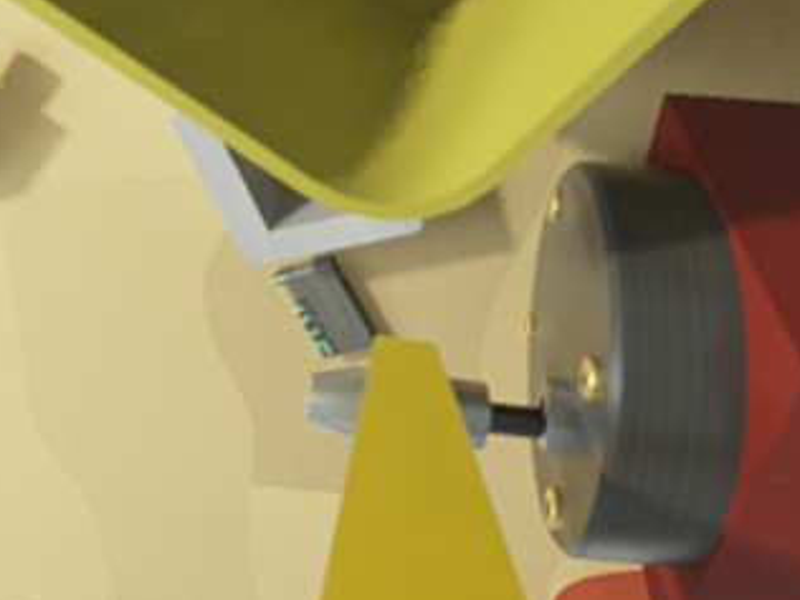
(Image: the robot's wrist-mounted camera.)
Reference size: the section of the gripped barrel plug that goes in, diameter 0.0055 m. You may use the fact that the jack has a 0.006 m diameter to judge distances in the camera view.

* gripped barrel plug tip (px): [543, 423]
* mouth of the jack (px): [542, 413]
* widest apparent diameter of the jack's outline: 35 px
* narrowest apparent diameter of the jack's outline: 6 px
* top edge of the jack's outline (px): [542, 396]
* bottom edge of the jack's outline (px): [542, 431]
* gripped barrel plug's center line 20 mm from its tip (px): [430, 411]
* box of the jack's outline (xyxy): [539, 396, 545, 431]
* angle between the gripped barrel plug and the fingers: 88°
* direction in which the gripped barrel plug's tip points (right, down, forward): [0.99, 0.14, 0.10]
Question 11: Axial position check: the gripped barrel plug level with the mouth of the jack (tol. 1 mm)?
yes
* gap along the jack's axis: 0 mm
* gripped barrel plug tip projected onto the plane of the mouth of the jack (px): [545, 424]
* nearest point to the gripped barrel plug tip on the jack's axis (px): [540, 413]
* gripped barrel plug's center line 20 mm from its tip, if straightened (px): [428, 414]
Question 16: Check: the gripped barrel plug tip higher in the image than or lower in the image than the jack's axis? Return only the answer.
lower
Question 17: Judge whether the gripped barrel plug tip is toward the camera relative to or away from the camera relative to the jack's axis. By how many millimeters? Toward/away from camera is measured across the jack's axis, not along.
Hard to tell from this view: somewhere between 7 mm toward and 3 mm away. A closer look or another angle would help.
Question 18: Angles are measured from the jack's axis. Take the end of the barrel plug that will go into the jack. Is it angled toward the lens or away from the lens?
Away from the lens
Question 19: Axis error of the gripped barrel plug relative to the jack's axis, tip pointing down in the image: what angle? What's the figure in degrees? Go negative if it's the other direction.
2
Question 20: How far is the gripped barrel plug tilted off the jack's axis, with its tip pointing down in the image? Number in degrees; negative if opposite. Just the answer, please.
2
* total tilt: 7°
